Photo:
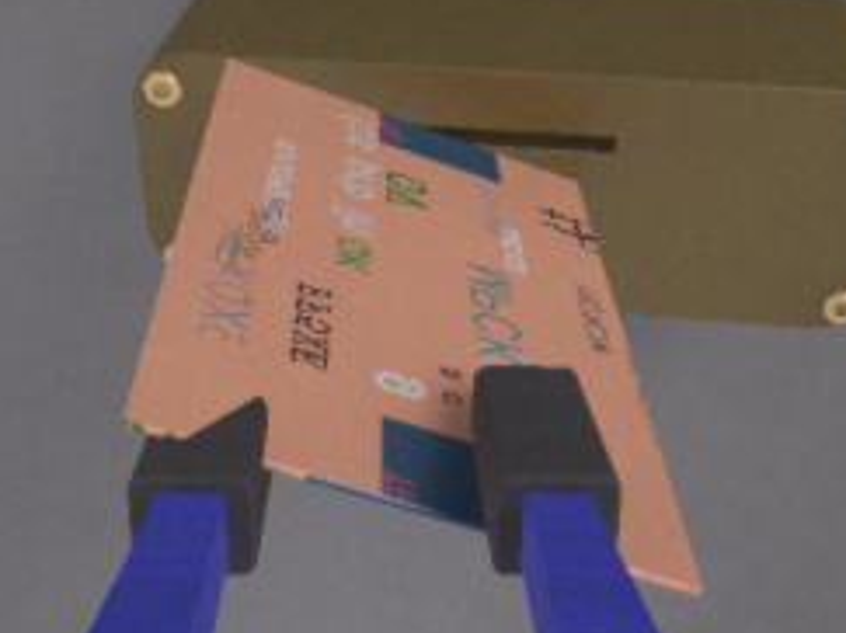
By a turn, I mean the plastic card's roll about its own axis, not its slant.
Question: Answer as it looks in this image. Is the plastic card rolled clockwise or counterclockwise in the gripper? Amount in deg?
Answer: Clockwise, 20.5°
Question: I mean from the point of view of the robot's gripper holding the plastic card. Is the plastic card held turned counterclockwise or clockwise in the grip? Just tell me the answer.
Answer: Clockwise
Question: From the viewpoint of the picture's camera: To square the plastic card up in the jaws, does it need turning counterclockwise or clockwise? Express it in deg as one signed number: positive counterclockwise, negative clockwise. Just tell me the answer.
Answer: 20.5
